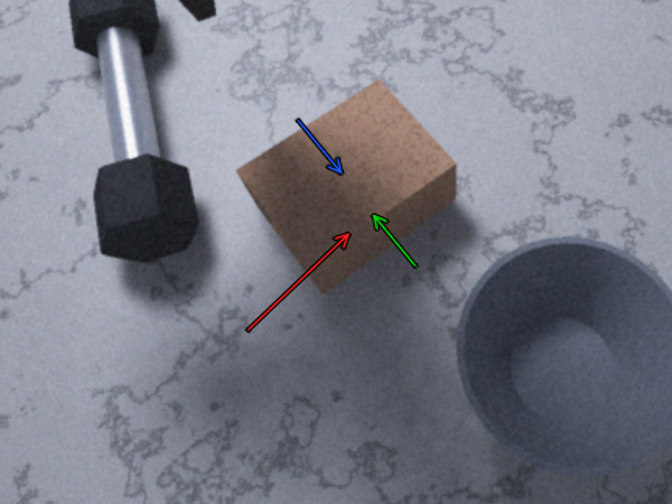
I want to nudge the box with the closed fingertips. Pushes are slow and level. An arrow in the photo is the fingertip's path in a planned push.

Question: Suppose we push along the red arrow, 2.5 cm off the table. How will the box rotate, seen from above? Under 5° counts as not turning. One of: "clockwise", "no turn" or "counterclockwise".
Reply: counterclockwise
